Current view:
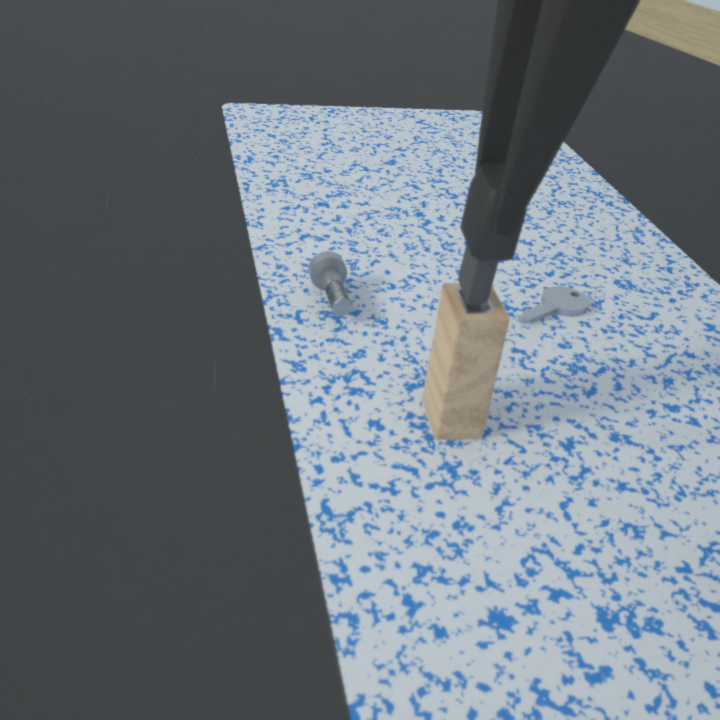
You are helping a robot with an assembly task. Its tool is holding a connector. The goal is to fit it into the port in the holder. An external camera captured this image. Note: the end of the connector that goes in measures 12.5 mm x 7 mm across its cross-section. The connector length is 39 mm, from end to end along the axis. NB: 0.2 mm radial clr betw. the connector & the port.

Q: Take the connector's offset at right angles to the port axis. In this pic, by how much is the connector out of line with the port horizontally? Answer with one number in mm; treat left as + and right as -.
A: +1.1 mm
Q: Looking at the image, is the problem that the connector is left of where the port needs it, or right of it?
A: It's left of it.
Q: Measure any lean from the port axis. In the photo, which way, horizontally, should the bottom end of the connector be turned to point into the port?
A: Right
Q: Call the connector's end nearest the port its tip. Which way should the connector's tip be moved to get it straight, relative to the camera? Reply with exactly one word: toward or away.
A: toward
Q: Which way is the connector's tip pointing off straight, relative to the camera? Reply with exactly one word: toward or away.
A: away
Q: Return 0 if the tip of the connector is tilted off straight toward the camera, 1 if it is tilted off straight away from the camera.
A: 1
